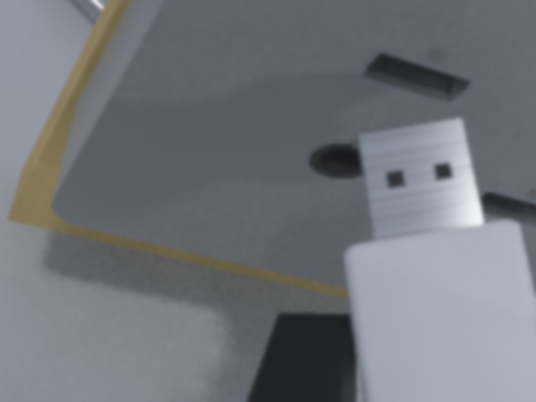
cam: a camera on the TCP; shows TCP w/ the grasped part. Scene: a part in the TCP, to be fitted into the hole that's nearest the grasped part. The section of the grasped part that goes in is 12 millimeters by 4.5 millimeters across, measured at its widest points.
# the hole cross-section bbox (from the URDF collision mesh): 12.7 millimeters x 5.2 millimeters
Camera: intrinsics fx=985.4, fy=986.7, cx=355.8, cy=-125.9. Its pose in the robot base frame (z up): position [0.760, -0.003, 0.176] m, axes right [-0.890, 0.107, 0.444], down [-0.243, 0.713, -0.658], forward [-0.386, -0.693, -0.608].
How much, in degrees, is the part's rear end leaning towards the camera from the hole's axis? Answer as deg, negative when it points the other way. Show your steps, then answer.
If it were straight, the part would be seen about 57° from end-on
It's seen about 76° from end-on
Its rear end leans 76 - 57 = 19° farther from the camera, so its tip points closer to the camera
Answer: -19
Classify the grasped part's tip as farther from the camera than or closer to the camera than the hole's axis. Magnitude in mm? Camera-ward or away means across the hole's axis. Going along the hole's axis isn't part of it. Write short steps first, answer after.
Tip at (410, 128), hole at (416, 78)
Gap along the axis ≈ 8.3 mm
Pushed straight in, it lands at (407, 69)
Its miss has a component of 9.5 px closer to the camera
Scale that way ≈ 5.0 px/mm
Offset = 9.5 / 5.0 = 1.9 mm
Answer: 1.9 mm closer
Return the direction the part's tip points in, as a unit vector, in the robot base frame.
[0.16, -0.97, 0.21]
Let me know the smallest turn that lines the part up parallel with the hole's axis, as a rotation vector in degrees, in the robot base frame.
[12, -2, -16]
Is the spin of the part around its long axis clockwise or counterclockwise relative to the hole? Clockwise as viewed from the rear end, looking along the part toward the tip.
counterclockwise
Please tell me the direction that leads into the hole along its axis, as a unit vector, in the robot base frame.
[-0.13, -0.99, 0.00]
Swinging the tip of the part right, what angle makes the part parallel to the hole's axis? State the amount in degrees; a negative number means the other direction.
8
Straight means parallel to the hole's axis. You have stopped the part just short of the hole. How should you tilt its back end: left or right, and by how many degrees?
Left, 8°
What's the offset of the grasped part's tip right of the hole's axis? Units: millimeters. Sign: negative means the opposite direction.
-1.0
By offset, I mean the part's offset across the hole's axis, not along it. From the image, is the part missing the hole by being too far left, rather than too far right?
Yes
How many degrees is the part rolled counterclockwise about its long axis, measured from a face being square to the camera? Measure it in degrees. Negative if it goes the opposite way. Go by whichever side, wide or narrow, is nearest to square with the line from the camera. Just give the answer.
-3
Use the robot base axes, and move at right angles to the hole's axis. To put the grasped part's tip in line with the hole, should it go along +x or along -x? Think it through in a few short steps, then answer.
Move right ≈ 1.0 mm, along [-0.86, 0.11, 0.50]
Move farther from the camera ≈ 1.9 mm, along [-0.49, 0.06, -0.87]
x: 1.0 × -0.86 + 1.9 × -0.49 = -1.8 mm
Answer: -x
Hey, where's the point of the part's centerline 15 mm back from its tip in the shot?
(434, 268)
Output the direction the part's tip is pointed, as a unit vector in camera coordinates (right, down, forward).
[-0.15, -0.86, 0.48]
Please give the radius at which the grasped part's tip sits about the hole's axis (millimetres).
2.2
